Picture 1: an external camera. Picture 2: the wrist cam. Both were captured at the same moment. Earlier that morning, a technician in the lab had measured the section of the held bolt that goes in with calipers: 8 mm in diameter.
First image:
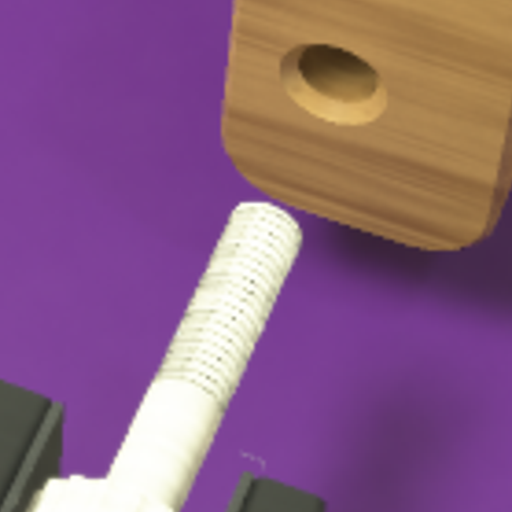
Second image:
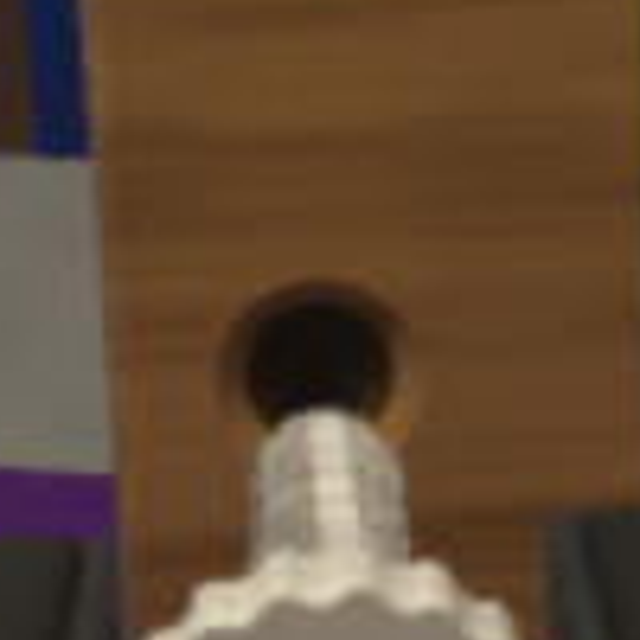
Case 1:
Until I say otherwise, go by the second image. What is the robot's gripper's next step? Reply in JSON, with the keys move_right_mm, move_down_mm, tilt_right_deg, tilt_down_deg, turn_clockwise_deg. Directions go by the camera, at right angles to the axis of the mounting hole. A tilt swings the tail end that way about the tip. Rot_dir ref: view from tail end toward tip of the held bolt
{"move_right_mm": 0.0, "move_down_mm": 0.0, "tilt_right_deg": 0, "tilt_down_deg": 0, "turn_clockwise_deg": 0}
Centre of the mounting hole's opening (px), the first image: (332, 84)
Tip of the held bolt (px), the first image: (267, 226)
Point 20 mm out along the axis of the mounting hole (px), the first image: (271, 218)
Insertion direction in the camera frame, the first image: [0.41, -0.67, 0.62]
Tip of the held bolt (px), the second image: (325, 481)
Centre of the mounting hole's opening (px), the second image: (319, 381)
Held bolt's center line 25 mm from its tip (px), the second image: (333, 636)
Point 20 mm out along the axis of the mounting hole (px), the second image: (325, 475)
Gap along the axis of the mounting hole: 21.2 mm
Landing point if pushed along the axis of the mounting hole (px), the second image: (319, 381)
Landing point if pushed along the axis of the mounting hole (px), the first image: (333, 84)
